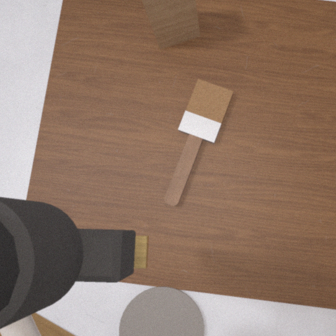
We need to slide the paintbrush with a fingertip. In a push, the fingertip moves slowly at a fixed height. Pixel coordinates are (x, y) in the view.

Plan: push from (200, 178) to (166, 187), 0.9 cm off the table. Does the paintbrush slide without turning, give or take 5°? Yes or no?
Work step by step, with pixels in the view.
In the view, it goes mostly left.
The center of mass is at (197, 133).
The push's line passes below the center of mass.
Pushing left, below the center of mass, turns it clockwise.
Answer: No
